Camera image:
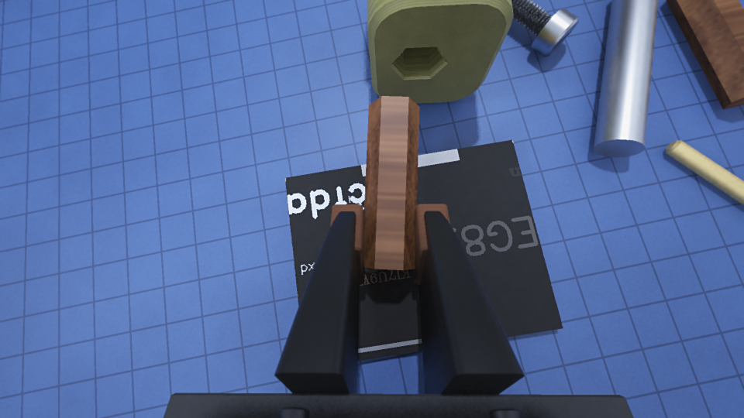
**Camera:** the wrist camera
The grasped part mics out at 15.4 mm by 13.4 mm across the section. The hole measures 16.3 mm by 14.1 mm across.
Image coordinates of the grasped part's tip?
(394, 106)
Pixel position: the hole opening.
(418, 64)
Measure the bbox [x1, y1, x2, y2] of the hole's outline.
[394, 48, 444, 78]
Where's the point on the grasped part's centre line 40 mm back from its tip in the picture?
(389, 238)
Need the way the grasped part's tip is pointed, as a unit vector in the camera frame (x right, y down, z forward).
[0.04, -0.99, 0.10]
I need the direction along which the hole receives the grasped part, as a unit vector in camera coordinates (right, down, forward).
[-0.02, -0.98, 0.21]
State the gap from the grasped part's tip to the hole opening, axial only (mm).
12.8 mm
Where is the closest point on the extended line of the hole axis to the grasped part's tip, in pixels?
(420, 102)
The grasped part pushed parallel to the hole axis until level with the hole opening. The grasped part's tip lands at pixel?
(392, 68)
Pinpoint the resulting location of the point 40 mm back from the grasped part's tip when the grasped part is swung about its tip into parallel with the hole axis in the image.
(398, 237)
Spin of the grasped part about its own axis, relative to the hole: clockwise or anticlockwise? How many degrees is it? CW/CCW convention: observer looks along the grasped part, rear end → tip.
clockwise, 2°
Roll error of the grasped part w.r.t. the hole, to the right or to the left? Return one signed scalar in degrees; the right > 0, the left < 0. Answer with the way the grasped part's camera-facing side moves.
2
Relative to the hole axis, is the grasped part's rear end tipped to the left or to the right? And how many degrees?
left, 4°
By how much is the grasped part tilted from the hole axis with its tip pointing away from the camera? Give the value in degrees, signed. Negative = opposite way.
-6
